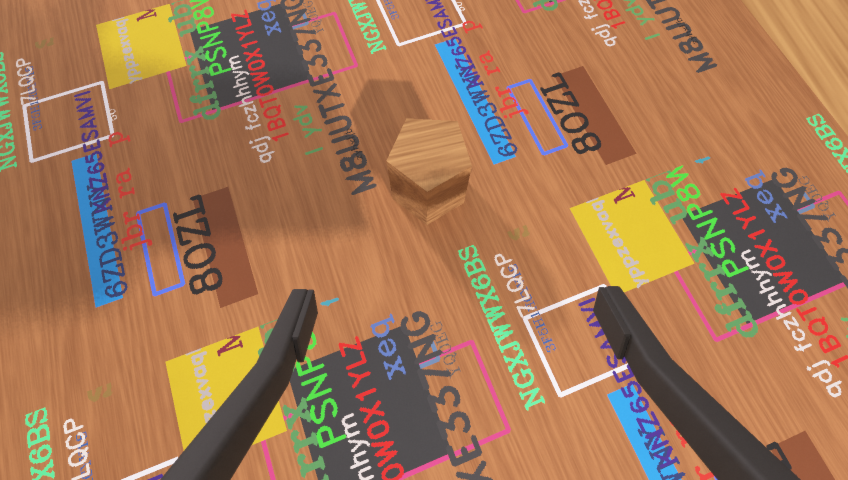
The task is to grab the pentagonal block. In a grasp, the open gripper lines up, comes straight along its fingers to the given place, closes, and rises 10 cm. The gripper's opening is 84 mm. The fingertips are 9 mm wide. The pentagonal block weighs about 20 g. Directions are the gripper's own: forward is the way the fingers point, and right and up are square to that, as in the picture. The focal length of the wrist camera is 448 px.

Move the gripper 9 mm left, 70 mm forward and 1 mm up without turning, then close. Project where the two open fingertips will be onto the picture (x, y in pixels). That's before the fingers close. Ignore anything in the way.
(326, 196) and (521, 195)

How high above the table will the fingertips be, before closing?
29 mm

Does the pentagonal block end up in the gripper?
No.

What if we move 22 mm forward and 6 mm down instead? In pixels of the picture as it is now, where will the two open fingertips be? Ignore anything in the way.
(330, 272) and (571, 270)

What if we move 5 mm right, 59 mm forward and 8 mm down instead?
(357, 225) and (555, 224)

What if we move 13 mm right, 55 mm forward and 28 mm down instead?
(379, 269) and (571, 267)

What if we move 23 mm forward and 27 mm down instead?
(337, 318) and (561, 316)

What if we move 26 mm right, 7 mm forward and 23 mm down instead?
(404, 340) and (649, 338)

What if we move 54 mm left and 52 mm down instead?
(186, 414) and (418, 412)

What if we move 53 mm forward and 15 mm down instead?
(345, 248) and (546, 247)

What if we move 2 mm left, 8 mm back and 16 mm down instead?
(310, 358) and (586, 356)
